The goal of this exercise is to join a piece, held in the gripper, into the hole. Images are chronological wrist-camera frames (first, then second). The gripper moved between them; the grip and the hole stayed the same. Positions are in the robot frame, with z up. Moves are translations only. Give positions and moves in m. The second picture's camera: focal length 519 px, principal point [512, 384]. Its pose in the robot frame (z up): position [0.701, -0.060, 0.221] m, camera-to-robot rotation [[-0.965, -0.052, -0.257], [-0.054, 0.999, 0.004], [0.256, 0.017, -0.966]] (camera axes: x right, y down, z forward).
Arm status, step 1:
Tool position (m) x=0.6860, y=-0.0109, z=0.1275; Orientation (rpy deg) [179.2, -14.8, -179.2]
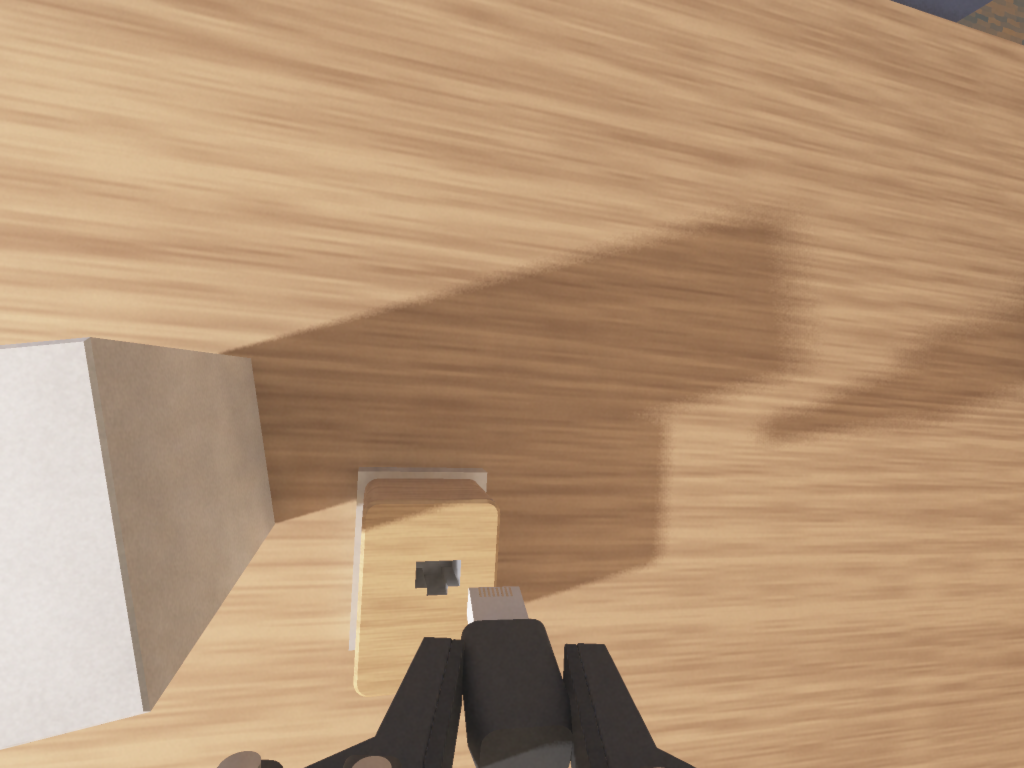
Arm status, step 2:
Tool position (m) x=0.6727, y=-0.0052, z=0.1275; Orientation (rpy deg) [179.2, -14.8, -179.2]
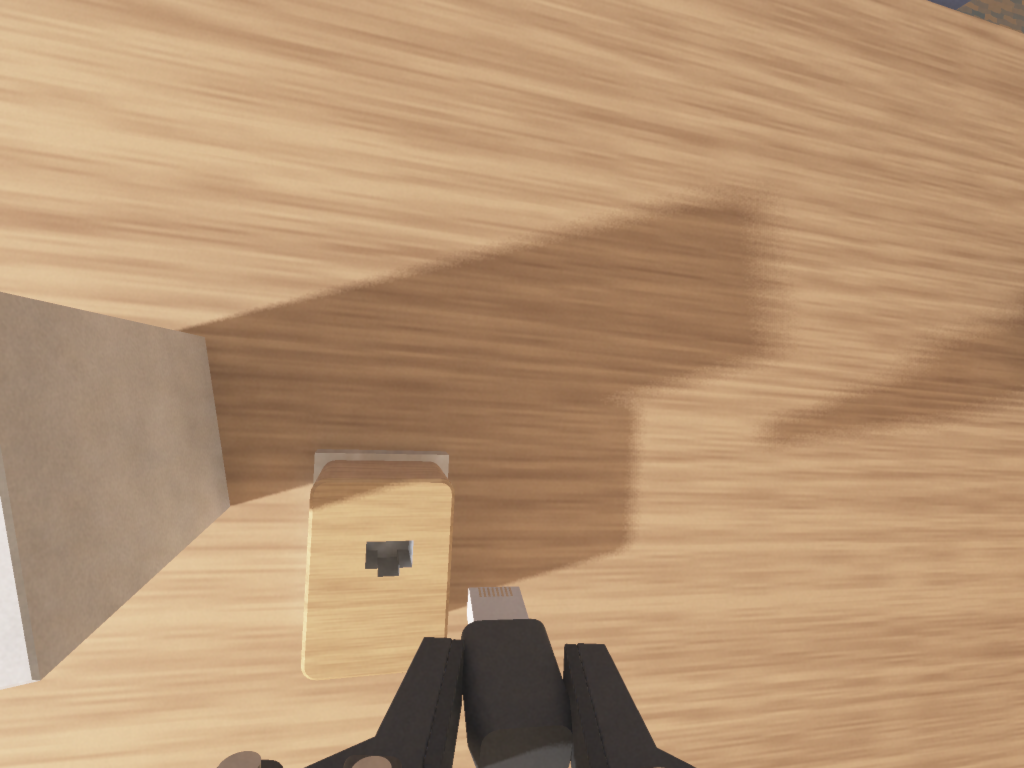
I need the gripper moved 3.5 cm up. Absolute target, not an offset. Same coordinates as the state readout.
x=0.6727, y=-0.0052, z=0.1625
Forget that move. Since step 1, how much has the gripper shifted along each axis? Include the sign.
x=-0.0133, y=0.0057, z=0.0000
